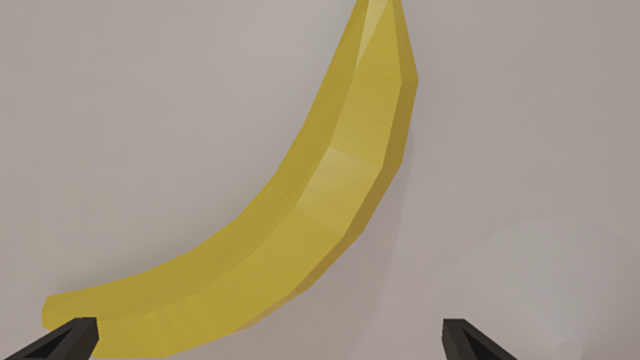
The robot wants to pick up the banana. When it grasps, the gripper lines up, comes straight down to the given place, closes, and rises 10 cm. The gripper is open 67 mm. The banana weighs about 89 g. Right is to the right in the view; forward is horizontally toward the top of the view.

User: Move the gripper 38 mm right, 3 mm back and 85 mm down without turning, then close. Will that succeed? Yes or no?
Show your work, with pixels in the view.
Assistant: Open fingertips: (304, 192) and (505, 193)
Their height above the table: 1 mm
Way in: a finger hits the banana at (287, 232).
Answer: No

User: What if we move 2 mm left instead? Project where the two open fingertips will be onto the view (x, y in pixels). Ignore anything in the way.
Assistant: (87, 328) and (431, 329)

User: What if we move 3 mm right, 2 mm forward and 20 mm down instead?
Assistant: (140, 273) and (438, 273)

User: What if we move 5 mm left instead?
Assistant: (72, 328) and (416, 329)

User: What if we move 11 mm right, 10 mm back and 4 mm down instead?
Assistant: (165, 356) and (489, 358)

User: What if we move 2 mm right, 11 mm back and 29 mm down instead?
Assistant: (152, 302) and (423, 303)

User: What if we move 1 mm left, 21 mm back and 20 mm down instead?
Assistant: (133, 357) and (413, 358)

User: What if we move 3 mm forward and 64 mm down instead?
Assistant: (174, 197) and (401, 198)
